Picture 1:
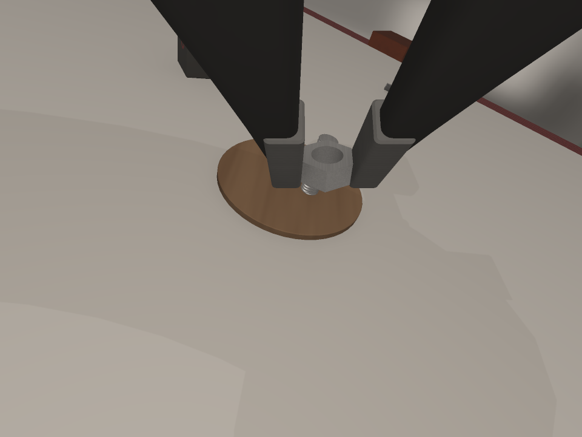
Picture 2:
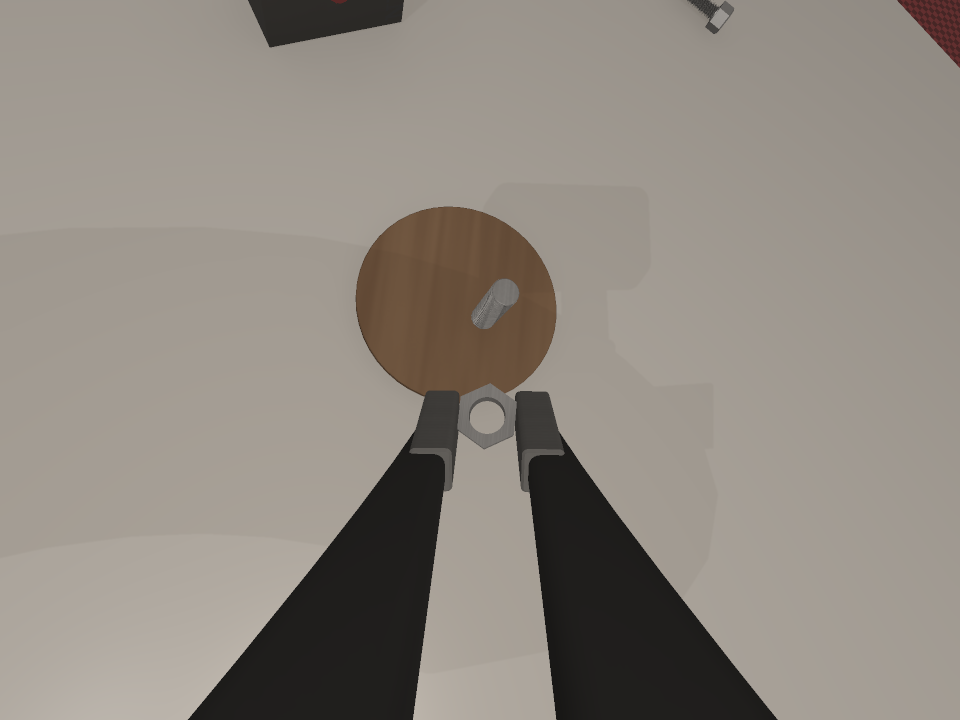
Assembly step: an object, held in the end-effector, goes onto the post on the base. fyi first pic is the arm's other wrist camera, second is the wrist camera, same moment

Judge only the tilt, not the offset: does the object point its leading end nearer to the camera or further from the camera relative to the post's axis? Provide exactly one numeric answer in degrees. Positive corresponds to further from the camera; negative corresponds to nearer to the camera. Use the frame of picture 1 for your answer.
4

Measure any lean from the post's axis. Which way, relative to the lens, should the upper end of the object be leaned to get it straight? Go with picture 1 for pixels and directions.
Away from the lens

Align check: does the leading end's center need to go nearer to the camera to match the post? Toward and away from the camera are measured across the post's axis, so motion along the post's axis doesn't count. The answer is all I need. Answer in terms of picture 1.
no

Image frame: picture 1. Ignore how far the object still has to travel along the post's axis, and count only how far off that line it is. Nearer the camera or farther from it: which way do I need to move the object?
Farther from it.

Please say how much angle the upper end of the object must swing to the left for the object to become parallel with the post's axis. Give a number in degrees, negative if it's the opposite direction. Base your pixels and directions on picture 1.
-14
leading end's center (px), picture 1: (325, 176)
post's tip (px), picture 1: (329, 139)
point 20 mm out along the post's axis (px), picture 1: (349, 87)
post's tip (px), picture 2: (506, 291)
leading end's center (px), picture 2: (487, 418)
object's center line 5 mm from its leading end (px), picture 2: (487, 416)
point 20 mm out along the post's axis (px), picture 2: (531, 263)
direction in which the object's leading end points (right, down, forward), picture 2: [0.01, 0.21, 0.98]
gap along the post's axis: 7.6 mm
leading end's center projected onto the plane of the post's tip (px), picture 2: (479, 421)
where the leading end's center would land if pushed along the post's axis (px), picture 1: (316, 196)

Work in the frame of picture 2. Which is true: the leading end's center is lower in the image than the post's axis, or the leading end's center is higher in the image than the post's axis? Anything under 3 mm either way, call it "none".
lower
